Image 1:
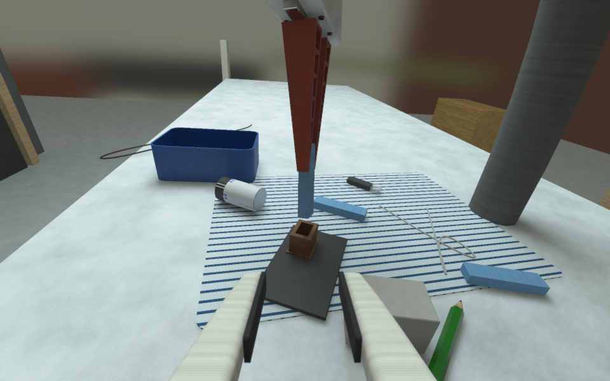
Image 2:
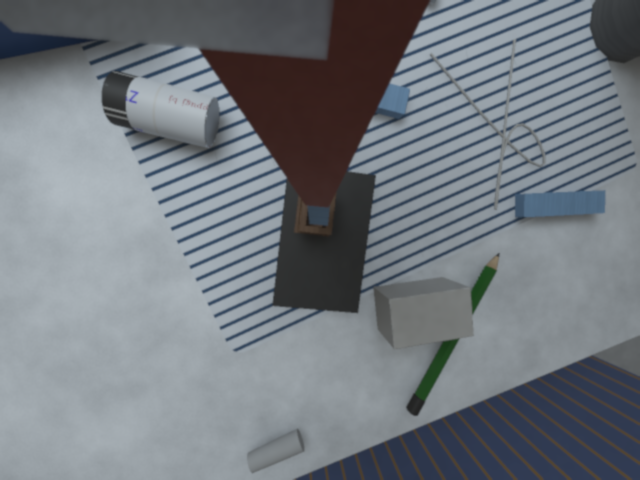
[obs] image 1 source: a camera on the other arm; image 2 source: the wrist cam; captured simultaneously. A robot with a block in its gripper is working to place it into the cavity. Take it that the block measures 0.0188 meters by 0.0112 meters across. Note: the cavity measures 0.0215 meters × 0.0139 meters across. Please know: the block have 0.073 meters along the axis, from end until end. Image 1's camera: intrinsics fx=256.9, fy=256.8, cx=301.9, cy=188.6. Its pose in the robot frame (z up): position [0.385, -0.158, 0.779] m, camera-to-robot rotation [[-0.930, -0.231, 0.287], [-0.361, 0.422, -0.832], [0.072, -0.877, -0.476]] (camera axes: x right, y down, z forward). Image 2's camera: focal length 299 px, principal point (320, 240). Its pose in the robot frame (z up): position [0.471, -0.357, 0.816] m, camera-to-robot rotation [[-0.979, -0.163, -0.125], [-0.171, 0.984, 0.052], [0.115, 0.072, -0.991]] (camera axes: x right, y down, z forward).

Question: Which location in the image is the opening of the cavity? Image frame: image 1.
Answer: (304, 228)

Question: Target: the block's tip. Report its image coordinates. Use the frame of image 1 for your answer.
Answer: (305, 215)

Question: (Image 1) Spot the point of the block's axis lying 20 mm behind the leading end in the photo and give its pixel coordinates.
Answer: (306, 196)

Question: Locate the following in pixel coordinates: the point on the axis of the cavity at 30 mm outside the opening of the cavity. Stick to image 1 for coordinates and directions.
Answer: (306, 204)

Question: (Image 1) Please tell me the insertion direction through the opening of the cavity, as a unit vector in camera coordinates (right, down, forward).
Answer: [-0.07, 0.88, 0.48]

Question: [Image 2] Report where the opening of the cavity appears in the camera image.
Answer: (317, 211)

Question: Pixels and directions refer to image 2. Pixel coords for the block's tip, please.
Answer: (320, 210)

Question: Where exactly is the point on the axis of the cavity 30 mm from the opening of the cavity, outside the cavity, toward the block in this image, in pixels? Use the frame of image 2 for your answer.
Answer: (323, 210)

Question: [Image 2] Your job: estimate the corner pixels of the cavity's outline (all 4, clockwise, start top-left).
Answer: (309, 193), (329, 196), (325, 228), (305, 225)

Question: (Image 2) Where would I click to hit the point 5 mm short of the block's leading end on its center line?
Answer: (320, 208)

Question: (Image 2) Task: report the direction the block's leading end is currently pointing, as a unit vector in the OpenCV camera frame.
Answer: [0.00, 0.21, 0.98]

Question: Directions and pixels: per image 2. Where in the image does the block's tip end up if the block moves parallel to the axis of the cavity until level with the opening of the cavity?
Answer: (317, 211)

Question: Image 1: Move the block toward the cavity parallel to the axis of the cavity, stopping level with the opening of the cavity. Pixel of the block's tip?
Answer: (304, 228)

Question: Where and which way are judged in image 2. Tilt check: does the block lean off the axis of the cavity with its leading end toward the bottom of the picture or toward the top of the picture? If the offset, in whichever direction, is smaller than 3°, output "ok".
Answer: down

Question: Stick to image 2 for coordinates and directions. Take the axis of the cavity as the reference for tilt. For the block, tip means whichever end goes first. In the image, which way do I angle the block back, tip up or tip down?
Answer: Tip up

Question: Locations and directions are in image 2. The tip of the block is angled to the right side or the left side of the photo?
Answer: It is angled to the right side.

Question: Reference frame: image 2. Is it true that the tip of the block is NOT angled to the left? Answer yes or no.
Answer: yes

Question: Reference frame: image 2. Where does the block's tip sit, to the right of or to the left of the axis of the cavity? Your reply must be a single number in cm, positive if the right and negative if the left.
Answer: 0.0
